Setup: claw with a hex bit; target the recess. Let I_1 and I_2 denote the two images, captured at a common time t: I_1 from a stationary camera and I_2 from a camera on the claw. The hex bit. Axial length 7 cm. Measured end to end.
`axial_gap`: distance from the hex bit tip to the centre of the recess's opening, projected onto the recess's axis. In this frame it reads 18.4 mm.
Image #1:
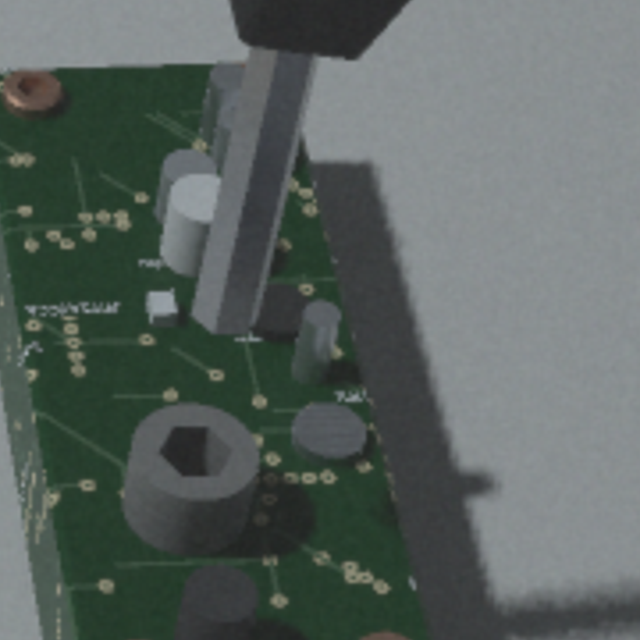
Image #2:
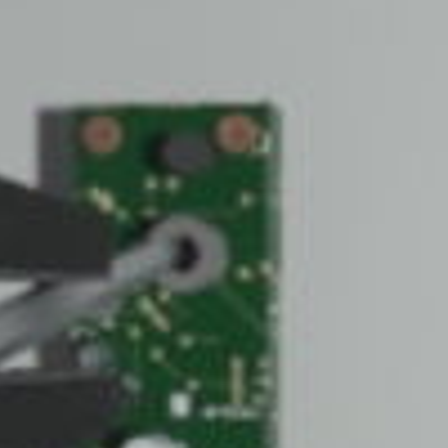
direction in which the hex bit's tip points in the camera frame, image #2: [0.19, -0.19, 0.96]
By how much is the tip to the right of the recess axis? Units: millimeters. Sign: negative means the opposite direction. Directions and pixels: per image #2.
-0.3
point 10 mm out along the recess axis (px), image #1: (209, 383)
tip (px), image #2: (152, 257)
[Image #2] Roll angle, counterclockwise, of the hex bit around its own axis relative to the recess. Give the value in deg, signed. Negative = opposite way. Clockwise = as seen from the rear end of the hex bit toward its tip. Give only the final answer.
1
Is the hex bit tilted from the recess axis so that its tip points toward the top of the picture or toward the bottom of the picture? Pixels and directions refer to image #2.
up
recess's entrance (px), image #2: (180, 253)
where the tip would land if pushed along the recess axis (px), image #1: (198, 446)
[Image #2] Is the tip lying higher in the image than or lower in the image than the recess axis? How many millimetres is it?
lower, 0.6 mm
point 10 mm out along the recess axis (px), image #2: (166, 253)
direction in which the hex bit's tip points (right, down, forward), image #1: [-0.04, 0.78, 0.62]
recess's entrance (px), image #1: (195, 451)
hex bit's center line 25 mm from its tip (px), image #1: (274, 98)
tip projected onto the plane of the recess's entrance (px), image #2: (178, 257)
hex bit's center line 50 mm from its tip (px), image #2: (20, 322)
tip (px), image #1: (223, 318)
